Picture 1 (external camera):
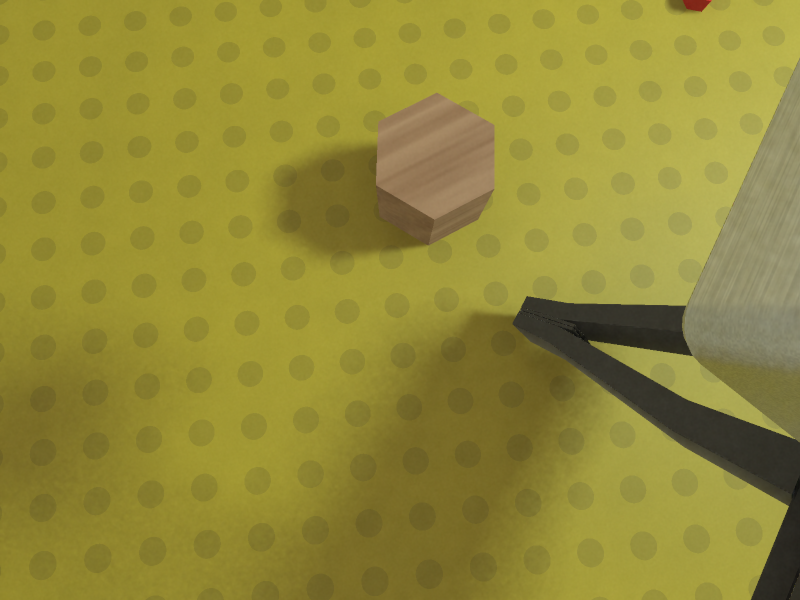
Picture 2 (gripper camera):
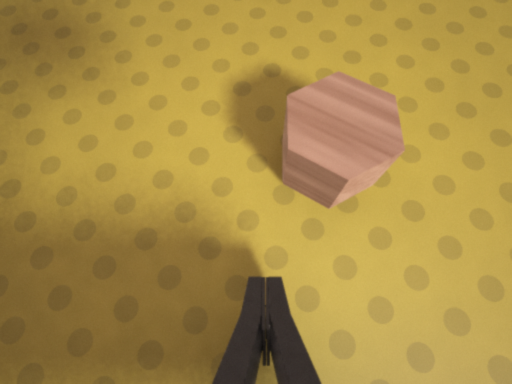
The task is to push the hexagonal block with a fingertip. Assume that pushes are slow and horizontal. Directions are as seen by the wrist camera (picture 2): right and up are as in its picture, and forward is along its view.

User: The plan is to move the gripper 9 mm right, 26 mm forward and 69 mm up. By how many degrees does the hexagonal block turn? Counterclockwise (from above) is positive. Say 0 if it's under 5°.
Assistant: -41

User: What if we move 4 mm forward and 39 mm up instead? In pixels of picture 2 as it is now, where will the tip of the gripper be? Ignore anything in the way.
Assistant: (265, 198)

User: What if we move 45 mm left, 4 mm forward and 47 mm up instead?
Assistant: (157, 180)

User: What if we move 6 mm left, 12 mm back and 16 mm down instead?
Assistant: (250, 349)
